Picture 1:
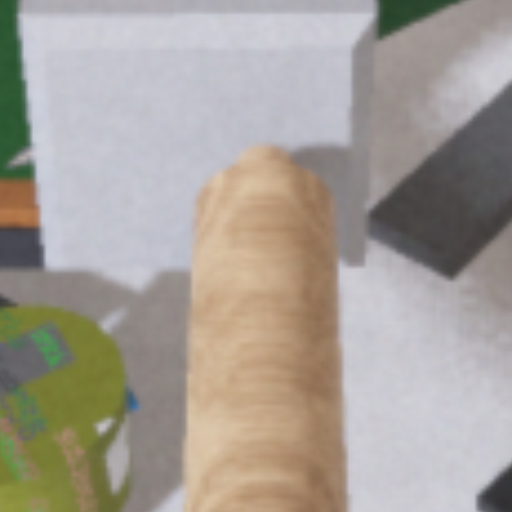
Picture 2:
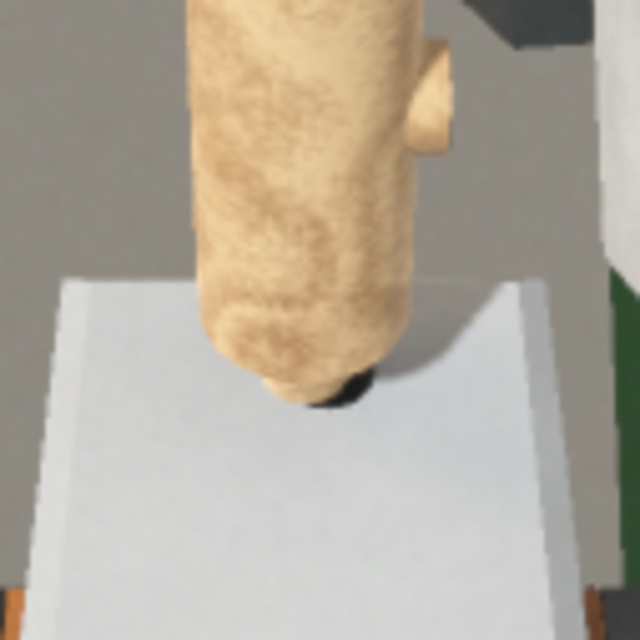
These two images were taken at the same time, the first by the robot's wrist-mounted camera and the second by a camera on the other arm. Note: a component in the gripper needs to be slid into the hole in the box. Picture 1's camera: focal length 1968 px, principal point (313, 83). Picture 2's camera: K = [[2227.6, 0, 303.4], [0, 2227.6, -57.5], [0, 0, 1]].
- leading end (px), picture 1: (264, 165)
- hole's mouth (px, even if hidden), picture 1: (265, 175)
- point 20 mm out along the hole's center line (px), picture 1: (266, 362)
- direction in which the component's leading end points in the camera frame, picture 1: [-0.02, -0.65, 0.76]
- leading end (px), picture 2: (304, 371)
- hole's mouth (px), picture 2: (327, 372)
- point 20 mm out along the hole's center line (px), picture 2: (330, 93)
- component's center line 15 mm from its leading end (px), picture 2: (304, 167)
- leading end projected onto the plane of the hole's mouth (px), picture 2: (304, 373)
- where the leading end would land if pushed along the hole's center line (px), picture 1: (264, 163)
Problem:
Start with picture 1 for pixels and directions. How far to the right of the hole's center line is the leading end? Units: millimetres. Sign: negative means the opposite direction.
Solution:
0
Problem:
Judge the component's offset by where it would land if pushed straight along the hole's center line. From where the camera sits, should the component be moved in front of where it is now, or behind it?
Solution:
behind
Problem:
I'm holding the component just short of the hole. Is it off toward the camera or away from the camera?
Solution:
It's off toward the camera.
